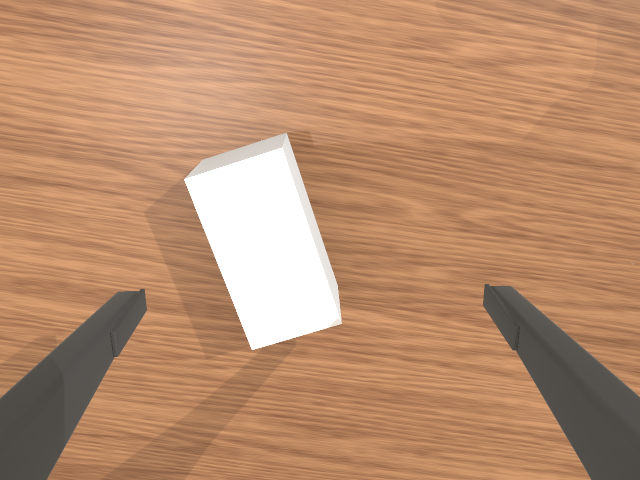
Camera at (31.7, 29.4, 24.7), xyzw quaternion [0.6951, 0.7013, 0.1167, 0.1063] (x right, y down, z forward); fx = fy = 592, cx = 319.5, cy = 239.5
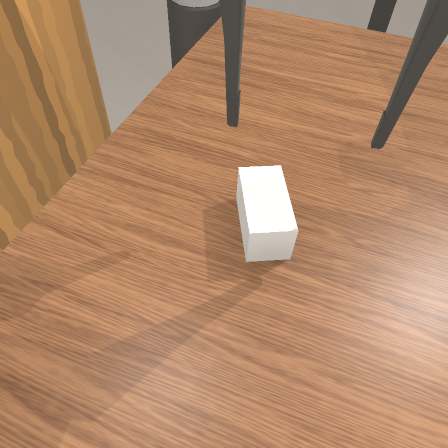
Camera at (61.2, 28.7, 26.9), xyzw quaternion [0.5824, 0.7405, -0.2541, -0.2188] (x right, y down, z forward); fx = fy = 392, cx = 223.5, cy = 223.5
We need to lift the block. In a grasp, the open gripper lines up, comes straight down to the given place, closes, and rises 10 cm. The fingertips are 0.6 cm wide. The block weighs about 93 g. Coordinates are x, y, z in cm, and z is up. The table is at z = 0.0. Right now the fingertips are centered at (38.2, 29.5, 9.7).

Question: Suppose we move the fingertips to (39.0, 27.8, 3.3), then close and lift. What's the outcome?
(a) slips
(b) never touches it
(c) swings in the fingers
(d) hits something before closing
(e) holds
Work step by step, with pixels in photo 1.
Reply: Open fingertips: (146, 248) and (388, 245)
Their height above the table: 3.3 cm
Way in: clear.
The fingers overlap it by 0.6 cm from their tips.
Width at the pads: 4.0 cm
Once gripped, the pads press on it about 15° from head-on.
Weight: about 93 g
Center of mass: (269, 238), 0.1 cm horizontally from the middle of where it's gripped
The pads can hold that.
Answer: e
